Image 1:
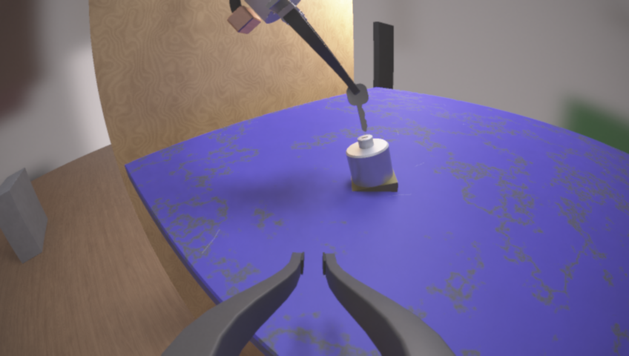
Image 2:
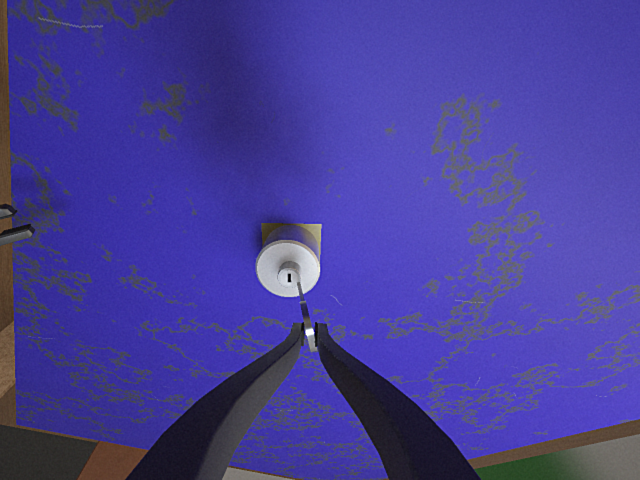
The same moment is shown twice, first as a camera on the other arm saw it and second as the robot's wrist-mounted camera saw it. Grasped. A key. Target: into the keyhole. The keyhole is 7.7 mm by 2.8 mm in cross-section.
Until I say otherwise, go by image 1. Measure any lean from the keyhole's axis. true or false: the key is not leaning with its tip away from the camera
true

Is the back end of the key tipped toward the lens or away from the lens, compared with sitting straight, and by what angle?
Away from the lens, 10°

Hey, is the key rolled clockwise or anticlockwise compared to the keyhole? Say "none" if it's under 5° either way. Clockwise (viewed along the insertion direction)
Anticlockwise

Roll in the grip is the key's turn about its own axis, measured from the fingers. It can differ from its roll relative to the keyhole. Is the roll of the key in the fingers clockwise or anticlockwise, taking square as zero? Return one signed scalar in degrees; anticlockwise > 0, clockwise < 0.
+11

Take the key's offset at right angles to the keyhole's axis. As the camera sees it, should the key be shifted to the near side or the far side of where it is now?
the near side
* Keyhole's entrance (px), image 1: (364, 137)
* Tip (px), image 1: (365, 131)
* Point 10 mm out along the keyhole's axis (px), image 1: (363, 129)
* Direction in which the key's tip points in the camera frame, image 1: [0.24, 0.93, 0.27]
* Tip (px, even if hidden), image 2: (298, 284)
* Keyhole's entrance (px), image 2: (289, 278)
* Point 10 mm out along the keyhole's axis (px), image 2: (288, 285)
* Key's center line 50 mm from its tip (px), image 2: (309, 332)
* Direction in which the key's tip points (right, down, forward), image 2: [-0.16, -0.40, 0.90]
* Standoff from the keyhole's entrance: 4 mm
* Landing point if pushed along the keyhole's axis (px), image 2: (299, 281)
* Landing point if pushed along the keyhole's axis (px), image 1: (366, 134)
